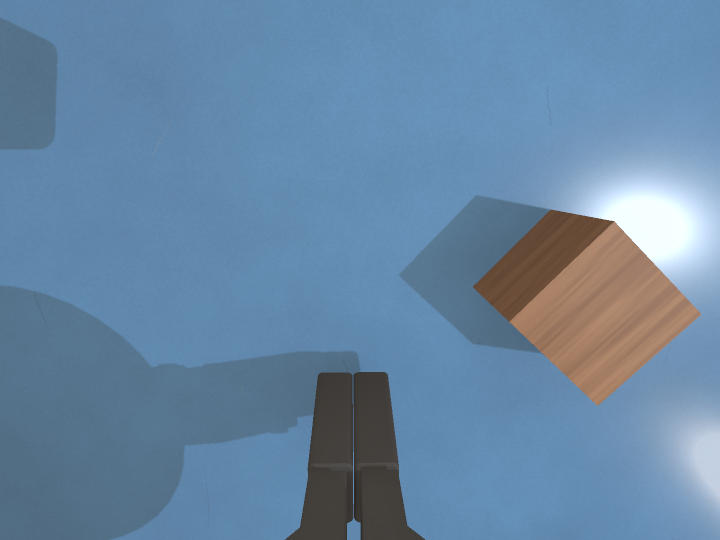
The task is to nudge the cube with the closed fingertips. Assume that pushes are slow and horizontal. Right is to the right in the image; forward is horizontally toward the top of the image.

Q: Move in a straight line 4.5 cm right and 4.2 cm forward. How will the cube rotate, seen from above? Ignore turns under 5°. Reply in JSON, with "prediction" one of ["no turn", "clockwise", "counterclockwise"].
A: {"prediction": "clockwise"}
